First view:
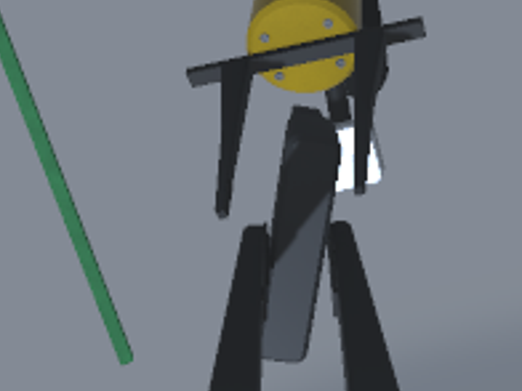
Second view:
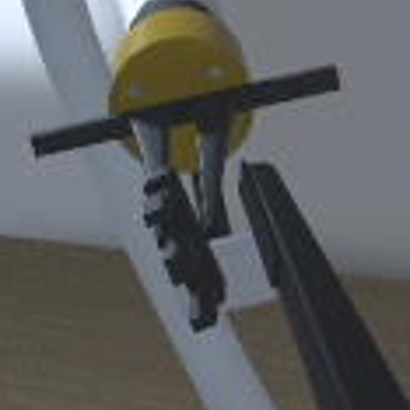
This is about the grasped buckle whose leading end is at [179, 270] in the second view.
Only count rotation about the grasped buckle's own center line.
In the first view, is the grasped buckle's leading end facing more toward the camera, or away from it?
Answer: Away

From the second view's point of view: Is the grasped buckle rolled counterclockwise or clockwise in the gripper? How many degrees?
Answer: Counterclockwise, 10.8 deg

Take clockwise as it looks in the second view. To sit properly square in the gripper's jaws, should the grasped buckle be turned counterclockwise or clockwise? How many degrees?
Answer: Clockwise, 10.8 deg

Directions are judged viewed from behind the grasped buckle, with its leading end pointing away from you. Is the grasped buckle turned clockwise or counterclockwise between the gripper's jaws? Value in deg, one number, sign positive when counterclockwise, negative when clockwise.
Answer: -10.8

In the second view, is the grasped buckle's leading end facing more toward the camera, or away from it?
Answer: Toward

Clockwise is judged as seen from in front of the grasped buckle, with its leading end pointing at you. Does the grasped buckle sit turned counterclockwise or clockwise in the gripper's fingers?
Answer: Counterclockwise
